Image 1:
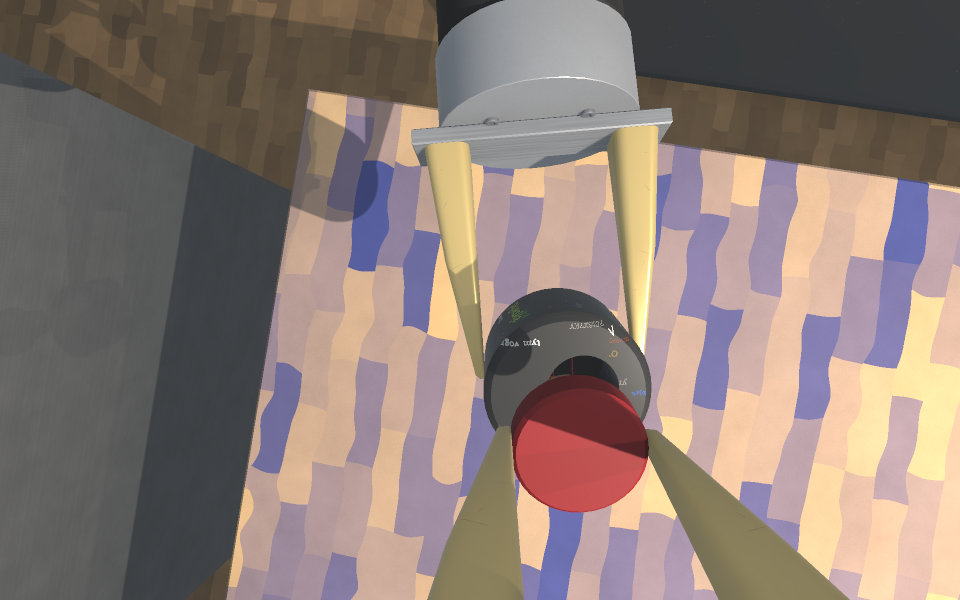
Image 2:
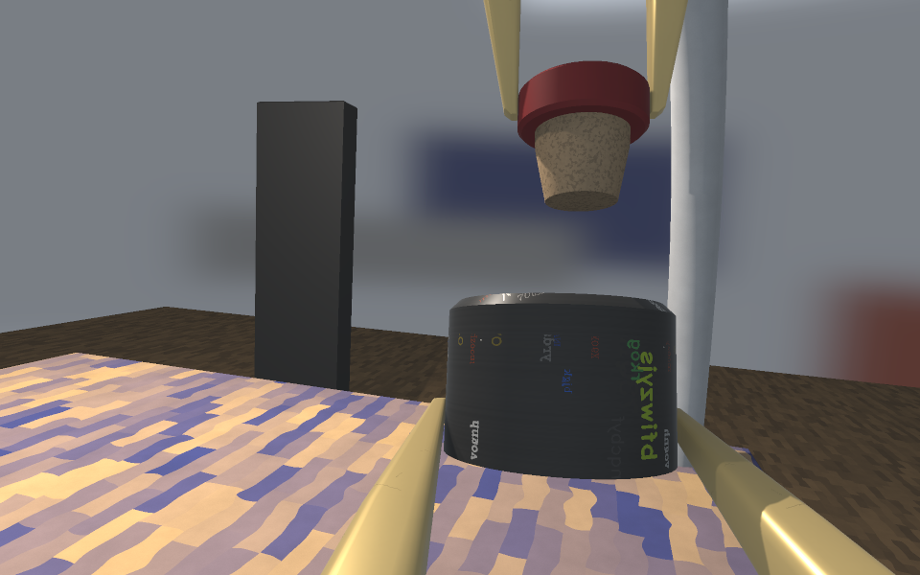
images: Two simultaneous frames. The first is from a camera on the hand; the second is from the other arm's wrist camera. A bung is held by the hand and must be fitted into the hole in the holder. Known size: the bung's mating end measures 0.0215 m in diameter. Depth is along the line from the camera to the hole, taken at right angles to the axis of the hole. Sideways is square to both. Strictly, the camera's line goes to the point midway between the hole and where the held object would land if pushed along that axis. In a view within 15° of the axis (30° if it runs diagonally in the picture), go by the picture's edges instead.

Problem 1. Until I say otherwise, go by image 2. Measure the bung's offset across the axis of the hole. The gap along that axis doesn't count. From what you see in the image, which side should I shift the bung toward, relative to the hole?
The left
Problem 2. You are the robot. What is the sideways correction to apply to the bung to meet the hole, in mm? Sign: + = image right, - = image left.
-9 mm
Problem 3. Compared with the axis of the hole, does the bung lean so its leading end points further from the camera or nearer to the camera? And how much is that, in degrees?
0°
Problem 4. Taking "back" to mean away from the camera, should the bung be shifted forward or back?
back
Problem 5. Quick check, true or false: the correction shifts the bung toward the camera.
False
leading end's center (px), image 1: (565, 403)
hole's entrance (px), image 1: (583, 389)
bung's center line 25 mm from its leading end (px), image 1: (579, 451)
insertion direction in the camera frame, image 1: [0.02, -0.24, 0.97]
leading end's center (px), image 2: (581, 201)
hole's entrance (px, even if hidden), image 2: (539, 303)
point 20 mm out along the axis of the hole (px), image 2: (541, 221)
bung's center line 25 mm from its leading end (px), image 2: (582, 99)
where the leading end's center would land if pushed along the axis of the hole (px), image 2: (579, 302)
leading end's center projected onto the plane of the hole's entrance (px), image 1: (555, 371)
